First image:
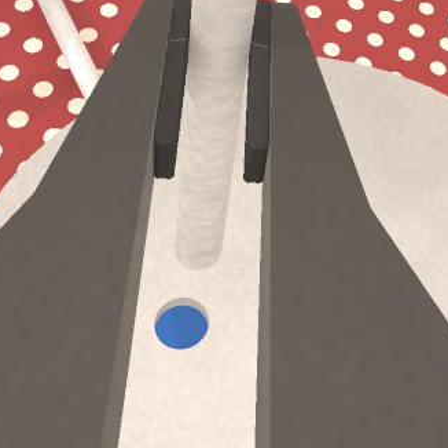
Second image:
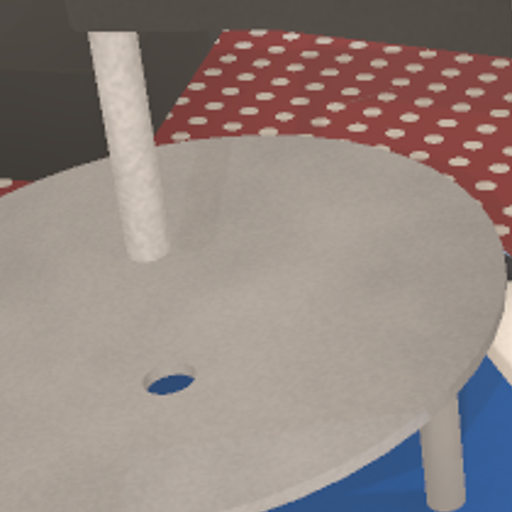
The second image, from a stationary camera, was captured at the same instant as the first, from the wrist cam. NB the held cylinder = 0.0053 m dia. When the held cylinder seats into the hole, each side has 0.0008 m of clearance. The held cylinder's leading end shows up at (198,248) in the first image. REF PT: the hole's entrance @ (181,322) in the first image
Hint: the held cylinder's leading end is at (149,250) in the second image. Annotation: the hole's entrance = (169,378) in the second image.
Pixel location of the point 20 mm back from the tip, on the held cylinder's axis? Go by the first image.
(209,138)
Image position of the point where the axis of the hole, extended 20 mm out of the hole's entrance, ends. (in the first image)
(186,231)
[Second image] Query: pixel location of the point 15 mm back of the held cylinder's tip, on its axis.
(129,135)
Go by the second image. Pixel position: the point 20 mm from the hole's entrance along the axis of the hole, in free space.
(139,241)
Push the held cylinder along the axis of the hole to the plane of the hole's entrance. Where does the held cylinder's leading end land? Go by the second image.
(174,370)
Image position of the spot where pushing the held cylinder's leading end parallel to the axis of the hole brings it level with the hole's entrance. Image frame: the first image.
(193,328)
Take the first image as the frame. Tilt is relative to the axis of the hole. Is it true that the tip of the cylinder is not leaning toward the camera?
Yes
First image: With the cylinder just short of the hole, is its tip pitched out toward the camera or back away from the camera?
Back away from the camera
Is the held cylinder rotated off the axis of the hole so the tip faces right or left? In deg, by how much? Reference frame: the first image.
1° left
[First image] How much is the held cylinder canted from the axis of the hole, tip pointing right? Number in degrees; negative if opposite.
-1
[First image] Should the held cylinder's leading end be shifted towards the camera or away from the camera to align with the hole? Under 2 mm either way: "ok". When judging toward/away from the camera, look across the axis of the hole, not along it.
ok
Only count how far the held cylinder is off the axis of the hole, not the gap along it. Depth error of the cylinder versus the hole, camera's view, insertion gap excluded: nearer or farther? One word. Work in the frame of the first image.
nearer
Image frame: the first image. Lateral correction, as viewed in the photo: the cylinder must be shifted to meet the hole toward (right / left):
Left
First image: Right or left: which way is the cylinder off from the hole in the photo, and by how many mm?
Right, 1 mm
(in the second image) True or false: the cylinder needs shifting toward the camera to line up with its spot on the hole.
True
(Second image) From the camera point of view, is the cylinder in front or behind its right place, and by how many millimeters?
Behind, 1 mm
